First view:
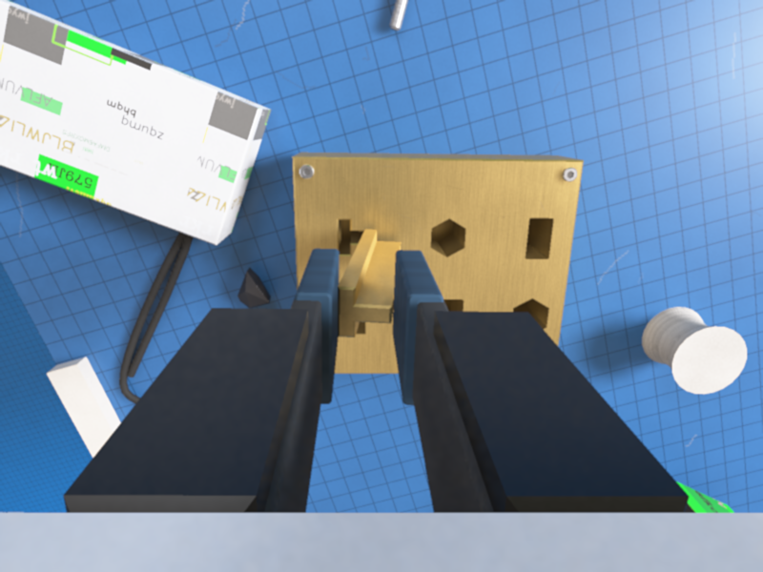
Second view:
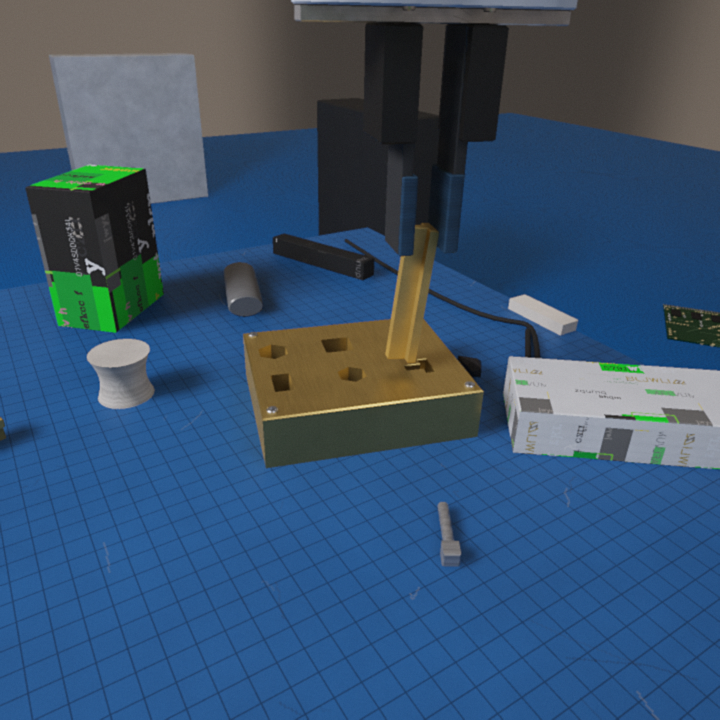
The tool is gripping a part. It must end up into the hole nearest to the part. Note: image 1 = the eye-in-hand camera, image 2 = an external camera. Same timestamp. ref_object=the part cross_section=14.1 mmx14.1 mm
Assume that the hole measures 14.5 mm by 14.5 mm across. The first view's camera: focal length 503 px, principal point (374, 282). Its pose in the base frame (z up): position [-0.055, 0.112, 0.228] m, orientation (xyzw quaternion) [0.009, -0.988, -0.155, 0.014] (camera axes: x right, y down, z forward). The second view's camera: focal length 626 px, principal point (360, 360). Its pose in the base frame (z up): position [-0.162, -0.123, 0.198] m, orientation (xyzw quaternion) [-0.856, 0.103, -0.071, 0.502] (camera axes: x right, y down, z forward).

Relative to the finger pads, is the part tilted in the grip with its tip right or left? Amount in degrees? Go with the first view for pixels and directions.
Right, 6°
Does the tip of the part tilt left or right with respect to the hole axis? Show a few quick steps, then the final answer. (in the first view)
Tip at (382, 247)
50 mm back along its center line: (371, 286)
If it were straight, that would be at (389, 286)
The difference has a component of 17.8 px left
At about 3.32 px/mm, that's 17.8 / 3.32 = 5.4 mm
Its tail end leans asin(5.4 / 50) = 6° that way, so its tip points right
So: Right
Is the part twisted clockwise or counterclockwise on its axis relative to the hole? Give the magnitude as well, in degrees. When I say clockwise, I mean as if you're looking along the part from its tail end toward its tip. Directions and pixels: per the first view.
Clockwise, 1°
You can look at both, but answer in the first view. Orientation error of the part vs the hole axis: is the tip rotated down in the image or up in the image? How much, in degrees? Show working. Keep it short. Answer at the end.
Tip at (382, 247)
50 mm back along its center line: (371, 286)
If it were straight, that would be at (389, 286)
The difference has a component of 0.0 px up in the image
At about 3.15 px/mm, that's 0.0 / 3.15 = 0.0 mm
Its tail end leans asin(0.0 / 50) = 0° that way
So: 0°
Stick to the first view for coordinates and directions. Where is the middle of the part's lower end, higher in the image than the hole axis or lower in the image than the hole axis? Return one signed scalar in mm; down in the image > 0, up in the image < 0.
+2.6
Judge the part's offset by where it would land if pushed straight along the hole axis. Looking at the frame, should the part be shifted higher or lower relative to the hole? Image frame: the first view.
Higher
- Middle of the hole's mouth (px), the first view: (356, 237)
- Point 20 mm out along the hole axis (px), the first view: (355, 249)
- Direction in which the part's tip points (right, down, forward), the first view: [0.08, -0.30, 0.95]
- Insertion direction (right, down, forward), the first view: [-0.03, -0.31, 0.95]
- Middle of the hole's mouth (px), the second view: (418, 366)
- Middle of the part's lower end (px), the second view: (398, 357)
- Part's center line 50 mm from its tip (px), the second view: (413, 270)
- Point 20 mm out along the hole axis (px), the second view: (420, 333)
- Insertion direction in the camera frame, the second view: [-0.02, 0.87, 0.49]
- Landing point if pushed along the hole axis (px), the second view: (398, 366)
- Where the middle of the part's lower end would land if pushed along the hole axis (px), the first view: (382, 243)
